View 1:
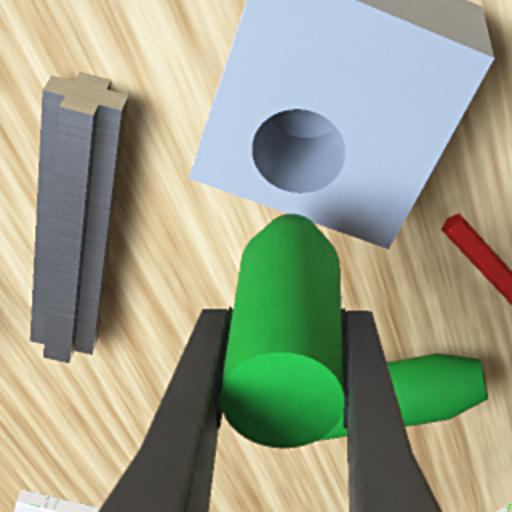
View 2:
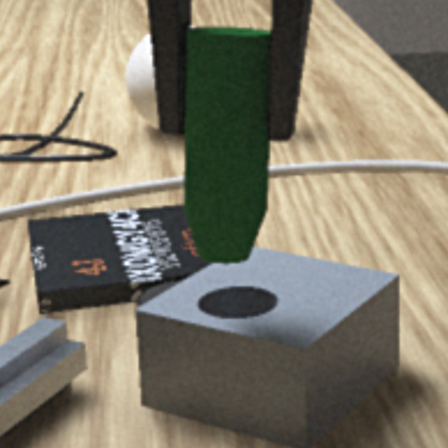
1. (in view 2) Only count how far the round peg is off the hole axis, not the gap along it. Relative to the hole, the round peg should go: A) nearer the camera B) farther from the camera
B
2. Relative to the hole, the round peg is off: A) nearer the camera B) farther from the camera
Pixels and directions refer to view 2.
A
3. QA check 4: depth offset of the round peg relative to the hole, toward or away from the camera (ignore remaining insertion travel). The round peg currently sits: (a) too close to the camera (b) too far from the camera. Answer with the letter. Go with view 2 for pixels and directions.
a
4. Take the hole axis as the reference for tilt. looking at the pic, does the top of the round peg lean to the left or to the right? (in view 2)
right
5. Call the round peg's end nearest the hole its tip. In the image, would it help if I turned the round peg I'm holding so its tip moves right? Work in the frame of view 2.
Yes
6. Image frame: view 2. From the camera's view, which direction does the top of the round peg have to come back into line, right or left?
Left
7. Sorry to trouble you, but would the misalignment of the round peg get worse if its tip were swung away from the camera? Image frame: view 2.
No
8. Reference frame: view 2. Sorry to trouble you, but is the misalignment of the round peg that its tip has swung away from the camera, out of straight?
No
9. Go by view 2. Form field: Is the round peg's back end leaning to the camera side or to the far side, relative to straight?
The back end leans 5.5° to the far side.
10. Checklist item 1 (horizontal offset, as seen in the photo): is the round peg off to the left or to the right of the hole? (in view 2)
Left
